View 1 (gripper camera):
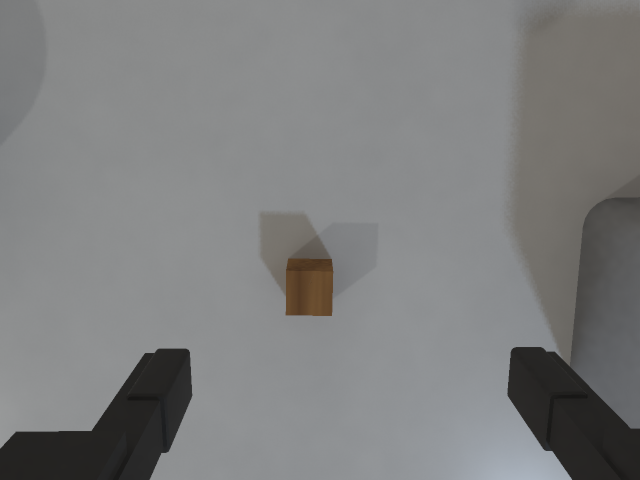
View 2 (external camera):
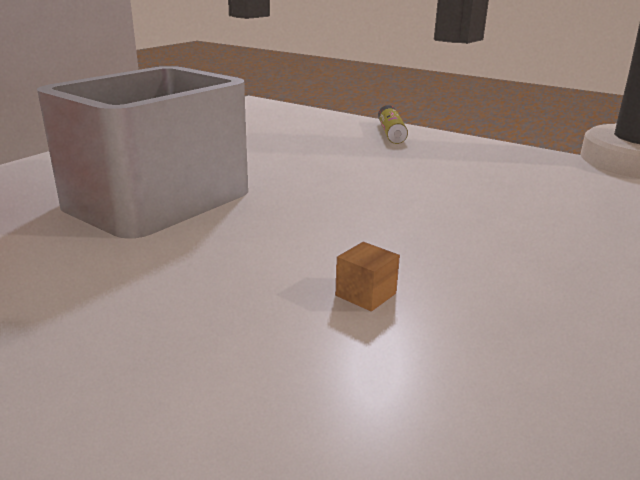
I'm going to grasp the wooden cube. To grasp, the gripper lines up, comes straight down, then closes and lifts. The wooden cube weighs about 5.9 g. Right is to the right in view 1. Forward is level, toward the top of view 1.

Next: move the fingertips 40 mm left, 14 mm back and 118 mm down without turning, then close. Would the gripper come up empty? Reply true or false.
false

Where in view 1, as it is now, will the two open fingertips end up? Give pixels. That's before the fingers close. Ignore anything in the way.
[160, 288] and [342, 288]

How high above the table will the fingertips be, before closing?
5 mm

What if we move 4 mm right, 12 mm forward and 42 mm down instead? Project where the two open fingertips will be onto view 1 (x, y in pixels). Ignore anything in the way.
[227, 286] and [482, 285]

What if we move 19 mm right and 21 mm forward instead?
[258, 301] and [585, 300]
